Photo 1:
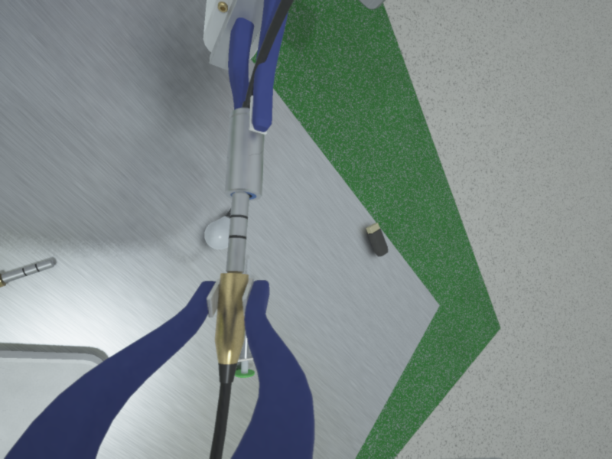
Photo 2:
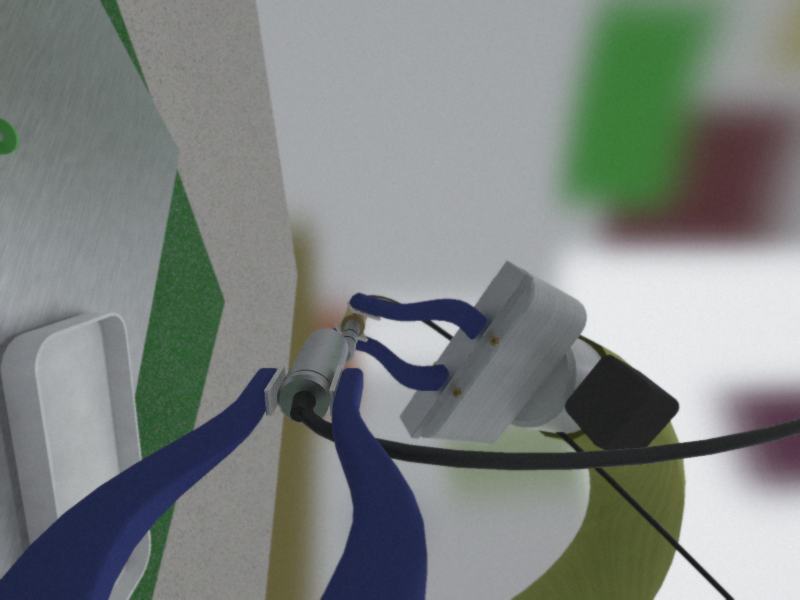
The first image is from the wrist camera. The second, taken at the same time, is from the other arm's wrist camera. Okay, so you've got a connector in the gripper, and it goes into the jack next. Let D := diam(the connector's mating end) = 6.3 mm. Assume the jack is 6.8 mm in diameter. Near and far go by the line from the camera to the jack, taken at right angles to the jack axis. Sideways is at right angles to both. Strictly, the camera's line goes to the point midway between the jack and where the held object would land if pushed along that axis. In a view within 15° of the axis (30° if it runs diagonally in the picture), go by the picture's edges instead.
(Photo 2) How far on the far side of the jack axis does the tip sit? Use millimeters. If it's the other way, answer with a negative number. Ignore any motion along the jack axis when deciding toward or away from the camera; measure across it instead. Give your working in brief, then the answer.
Photo 2: tip at (344, 354), jack at (327, 348)
Photo 1: tip at (241, 193), jack at (243, 195)
Let g be the gap along the axis, d the offset away from photo 2's camera, and s the offset to the right in photo 2
s ≈ 6.3 mm
In photo 2 it looks 0.1 mm out along the axis: 0.42 g - 0.9 d + 0.05 s = 0.1
In photo 1 it looks -0.8 mm out along the axis: 0.95 g + 0.01 d - 0.31 s = -0.8
Solving: g = 1.2 mm, d = 0.8 mm
=> 0.8

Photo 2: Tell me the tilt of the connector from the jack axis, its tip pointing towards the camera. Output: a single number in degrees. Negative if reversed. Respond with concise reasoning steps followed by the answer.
Tip at (344, 354)
30 mm back along its center line: (352, 326)
If it were straight, that would be at (353, 324)
The difference has a component of 1.7 px further from the camera
At about 2.28 px/mm, that's 1.7 / 2.28 = 0.7 mm
Its back end leans asin(0.7 / 30) = 1° that way, so its tip points nearer to the camera
=> 1
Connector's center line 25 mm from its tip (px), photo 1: (235, 260)
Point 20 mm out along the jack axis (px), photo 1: (241, 245)
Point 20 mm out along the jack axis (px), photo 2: (335, 327)
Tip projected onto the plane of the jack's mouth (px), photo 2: (343, 356)
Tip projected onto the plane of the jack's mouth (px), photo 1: (241, 190)
